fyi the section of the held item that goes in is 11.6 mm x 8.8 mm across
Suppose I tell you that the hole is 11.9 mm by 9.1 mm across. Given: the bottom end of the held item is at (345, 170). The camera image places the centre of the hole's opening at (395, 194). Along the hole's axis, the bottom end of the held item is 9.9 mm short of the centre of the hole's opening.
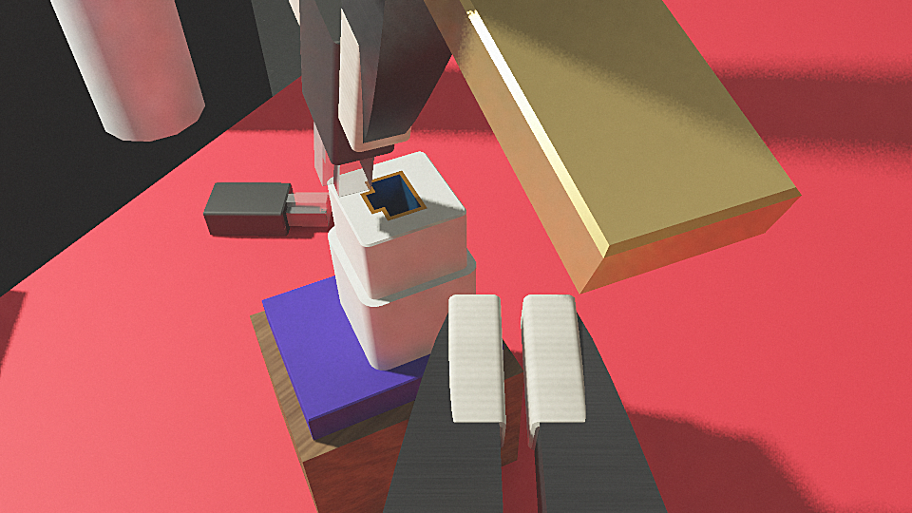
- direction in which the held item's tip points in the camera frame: [-0.15, 0.49, 0.86]
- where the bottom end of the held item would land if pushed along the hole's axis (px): (351, 208)
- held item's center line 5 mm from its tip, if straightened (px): (342, 150)
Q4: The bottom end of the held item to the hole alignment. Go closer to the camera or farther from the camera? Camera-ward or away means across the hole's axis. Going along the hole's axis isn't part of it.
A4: farther
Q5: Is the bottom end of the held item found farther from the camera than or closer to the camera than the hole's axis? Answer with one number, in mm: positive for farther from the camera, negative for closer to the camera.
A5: -2.6
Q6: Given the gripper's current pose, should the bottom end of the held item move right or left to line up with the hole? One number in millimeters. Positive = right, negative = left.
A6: 9.4
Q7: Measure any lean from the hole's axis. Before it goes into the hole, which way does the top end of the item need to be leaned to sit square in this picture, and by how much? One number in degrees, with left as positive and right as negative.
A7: 7°
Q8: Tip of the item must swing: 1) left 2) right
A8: 2
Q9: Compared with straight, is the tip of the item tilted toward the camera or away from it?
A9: The tip is tilted 16° away from the camera.
